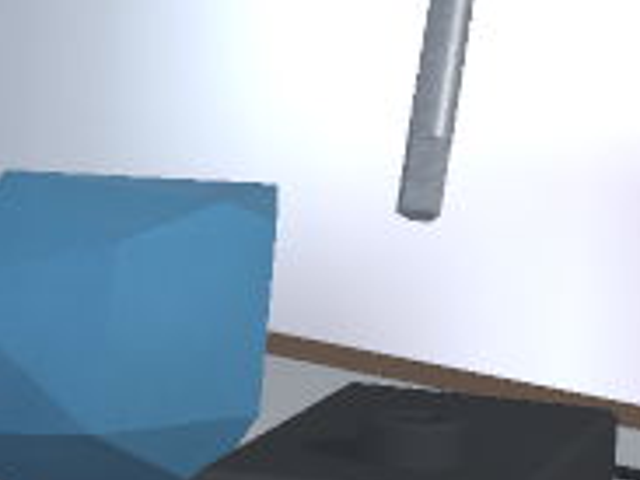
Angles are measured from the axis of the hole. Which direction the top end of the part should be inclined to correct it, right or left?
It should be inclined to the left.
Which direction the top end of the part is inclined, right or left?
It is inclined to the right.
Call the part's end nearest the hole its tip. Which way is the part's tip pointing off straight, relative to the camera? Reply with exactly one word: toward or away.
toward
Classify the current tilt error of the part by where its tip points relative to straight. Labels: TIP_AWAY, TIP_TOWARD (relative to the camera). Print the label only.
TIP_TOWARD
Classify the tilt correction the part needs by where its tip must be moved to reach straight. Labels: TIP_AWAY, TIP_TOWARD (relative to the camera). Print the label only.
TIP_AWAY
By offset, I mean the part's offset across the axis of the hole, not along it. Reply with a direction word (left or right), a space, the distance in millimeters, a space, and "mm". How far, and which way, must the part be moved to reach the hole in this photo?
right 1.7 mm
